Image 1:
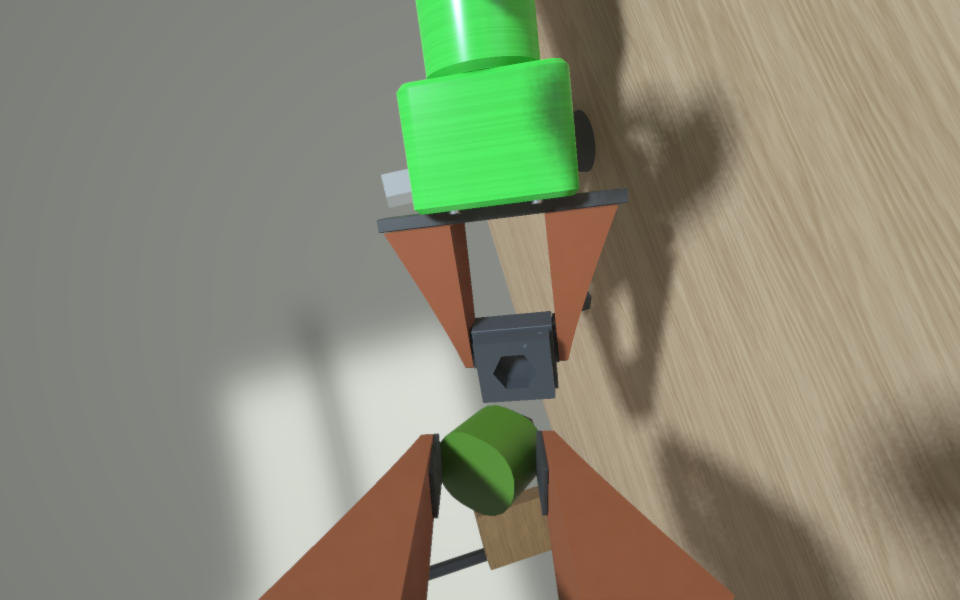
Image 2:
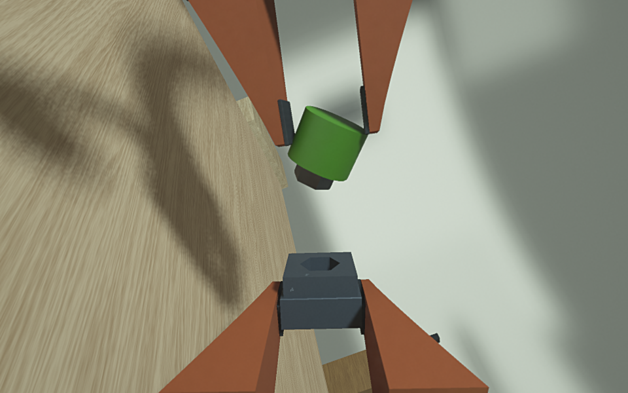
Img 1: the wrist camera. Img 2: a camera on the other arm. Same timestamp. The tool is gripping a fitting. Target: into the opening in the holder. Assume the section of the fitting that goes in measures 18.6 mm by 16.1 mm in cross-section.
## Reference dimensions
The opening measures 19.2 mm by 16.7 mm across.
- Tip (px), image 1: (517, 432)
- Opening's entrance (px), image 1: (514, 372)
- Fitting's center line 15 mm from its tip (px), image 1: (497, 451)
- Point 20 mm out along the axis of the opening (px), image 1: (512, 399)
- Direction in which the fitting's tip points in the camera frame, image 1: [0.53, -0.22, 0.82]
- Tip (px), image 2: (311, 181)
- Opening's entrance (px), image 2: (319, 263)
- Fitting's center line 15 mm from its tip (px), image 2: (324, 151)
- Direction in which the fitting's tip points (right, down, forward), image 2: [-0.38, 0.85, 0.37]
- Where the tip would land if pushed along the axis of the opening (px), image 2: (314, 263)
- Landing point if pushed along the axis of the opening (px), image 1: (521, 373)
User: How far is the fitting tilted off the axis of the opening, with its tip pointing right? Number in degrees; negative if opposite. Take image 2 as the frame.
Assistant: -23.8
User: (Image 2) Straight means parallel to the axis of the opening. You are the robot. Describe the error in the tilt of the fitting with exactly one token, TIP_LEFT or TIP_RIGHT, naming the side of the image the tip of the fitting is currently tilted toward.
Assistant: TIP_LEFT
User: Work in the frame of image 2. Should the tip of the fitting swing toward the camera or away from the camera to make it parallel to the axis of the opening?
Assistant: Toward
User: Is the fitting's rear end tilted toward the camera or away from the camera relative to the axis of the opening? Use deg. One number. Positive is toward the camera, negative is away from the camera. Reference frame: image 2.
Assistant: +13.3
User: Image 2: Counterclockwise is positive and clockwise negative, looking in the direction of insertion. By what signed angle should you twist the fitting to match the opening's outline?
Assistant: +14.6°
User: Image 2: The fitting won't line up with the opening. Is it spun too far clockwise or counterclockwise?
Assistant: It's spun 14.6° too far clockwise.
